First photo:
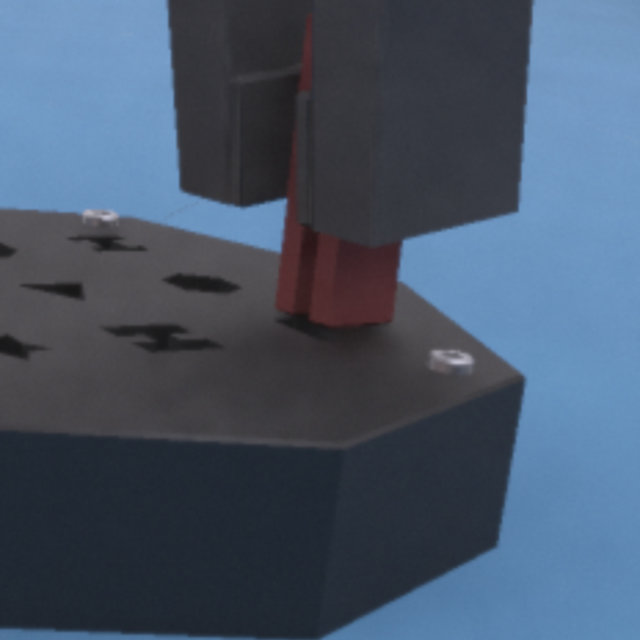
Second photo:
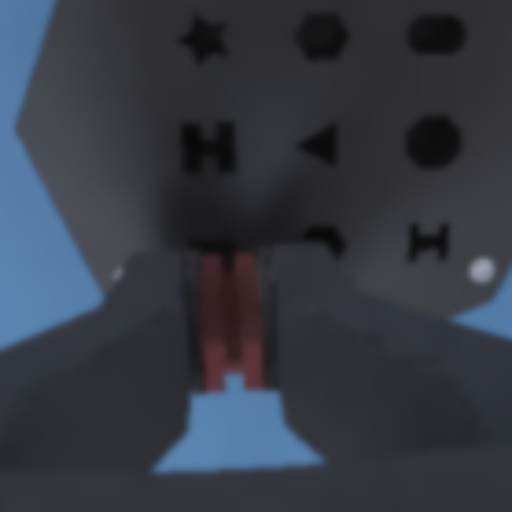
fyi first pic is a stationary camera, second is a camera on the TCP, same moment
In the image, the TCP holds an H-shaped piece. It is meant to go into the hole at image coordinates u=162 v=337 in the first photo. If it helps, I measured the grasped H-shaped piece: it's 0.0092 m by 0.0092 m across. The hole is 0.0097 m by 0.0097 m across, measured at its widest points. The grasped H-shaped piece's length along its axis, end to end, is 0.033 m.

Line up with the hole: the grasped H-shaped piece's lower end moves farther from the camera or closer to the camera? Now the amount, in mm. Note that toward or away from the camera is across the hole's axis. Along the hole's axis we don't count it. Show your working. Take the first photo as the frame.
The first photo: tip at (332, 317), hole at (162, 337)
The second photo: tip at (229, 276), hole at (208, 148)
Let g be the gap along the axis, d the offset away from the first photo's camera, and s the offset to the right in the first photo
s ≈ 17.7 mm
In the first photo it looks 4.5 mm out along the axis: 0.97 g + 0.24 d - 0.01 s = 4.5
In the second photo it looks 6.8 mm across the axis (right is positive): 0.87 d - 0.49 s = 6.8
Solving: g = 0.4 mm, d = 17.8 mm
Answer: 17.8 mm closer

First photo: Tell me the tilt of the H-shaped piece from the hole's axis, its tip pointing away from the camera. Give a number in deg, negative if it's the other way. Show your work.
If it were straight, the H-shaped piece would be seen about 77° from end-on
It's seen about 79° from end-on
Its tail end leans 79 - 77 = 2° farther from the camera, so its tip points closer to the camera
Answer: -2

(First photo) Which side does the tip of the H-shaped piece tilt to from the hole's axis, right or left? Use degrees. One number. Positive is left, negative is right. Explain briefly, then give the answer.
Tip at (332, 317)
10 mm back along its center line: (343, 228)
If it were straight, that would be at (345, 229)
The difference has a component of 2.4 px left
At about 9.23 px/mm, that's 2.4 / 9.23 = 0.3 mm
Its tail end leans asin(0.3 / 10) = 2° that way, so its tip points right
Answer: -2
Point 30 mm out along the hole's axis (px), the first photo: (199, 50)
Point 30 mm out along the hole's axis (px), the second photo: (200, 208)
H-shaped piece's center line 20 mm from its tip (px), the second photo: (231, 327)
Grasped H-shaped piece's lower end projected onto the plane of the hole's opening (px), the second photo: (229, 275)
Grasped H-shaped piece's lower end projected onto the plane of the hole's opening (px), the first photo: (332, 320)

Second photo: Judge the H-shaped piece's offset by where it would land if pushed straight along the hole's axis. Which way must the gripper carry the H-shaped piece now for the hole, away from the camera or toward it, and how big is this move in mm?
Toward the camera, 24.6 mm.

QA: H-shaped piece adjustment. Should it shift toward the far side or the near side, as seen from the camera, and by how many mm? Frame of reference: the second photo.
Near side, 24.6 mm

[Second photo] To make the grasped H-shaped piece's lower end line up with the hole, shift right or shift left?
Left
